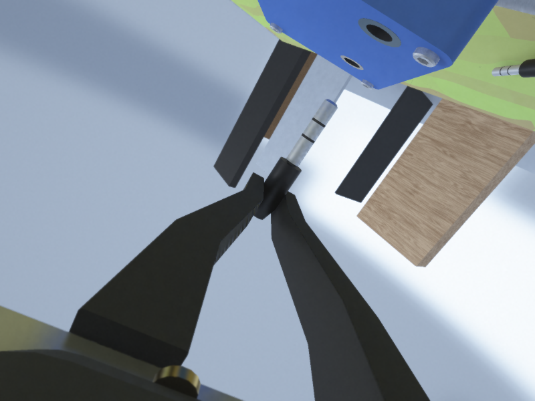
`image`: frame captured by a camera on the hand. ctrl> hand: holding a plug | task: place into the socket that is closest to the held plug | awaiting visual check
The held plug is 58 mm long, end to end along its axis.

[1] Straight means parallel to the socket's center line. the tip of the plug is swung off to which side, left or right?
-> right
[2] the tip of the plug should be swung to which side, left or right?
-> left
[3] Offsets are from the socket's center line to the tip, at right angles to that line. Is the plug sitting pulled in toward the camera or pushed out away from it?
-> Pushed out away from the camera, 3 mm.
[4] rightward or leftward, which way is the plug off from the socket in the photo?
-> rightward
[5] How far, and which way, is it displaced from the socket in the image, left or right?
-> 1 mm right
